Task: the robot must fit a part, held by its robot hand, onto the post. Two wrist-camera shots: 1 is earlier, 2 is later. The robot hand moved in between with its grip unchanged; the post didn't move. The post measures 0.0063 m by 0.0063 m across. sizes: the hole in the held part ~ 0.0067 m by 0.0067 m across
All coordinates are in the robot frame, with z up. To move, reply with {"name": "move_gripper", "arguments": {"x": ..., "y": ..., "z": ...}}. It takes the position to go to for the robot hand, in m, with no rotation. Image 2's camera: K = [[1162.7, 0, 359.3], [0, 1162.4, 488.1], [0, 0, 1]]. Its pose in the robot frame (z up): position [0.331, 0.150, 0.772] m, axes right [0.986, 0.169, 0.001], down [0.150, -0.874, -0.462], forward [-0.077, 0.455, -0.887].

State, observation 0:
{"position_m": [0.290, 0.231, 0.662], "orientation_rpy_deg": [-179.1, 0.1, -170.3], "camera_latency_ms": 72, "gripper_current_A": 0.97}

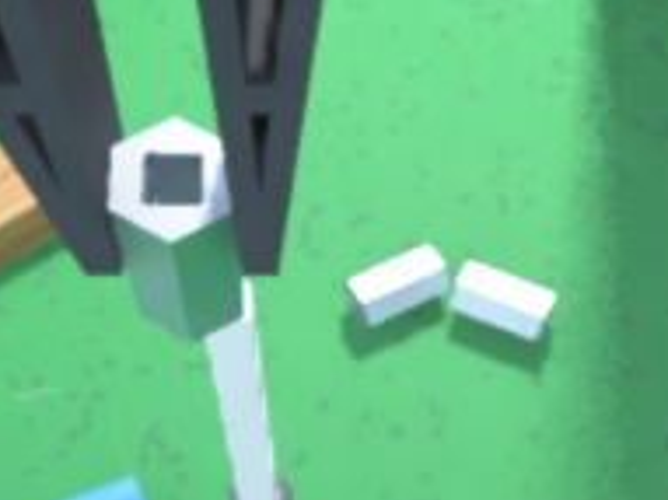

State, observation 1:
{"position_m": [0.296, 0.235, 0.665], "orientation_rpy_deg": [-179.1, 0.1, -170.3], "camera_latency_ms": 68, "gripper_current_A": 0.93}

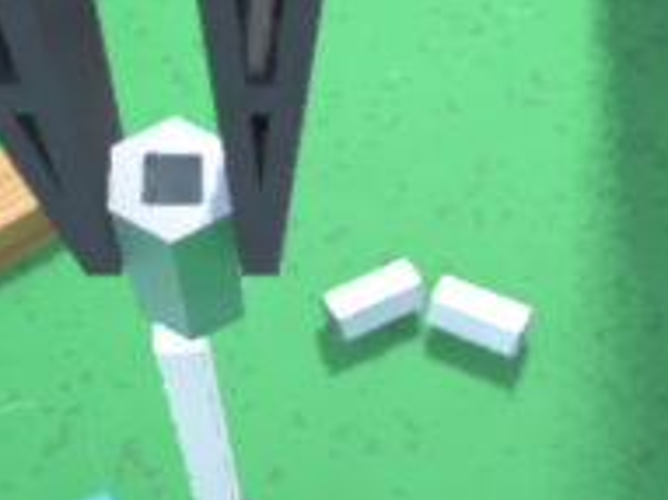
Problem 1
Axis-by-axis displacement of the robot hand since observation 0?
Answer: [0.006, 0.004, 0.003]
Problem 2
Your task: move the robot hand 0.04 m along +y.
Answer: {"name": "move_gripper", "arguments": {"x": 0.296, "y": 0.275, "z": 0.665}}
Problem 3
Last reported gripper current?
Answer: 0.93 A
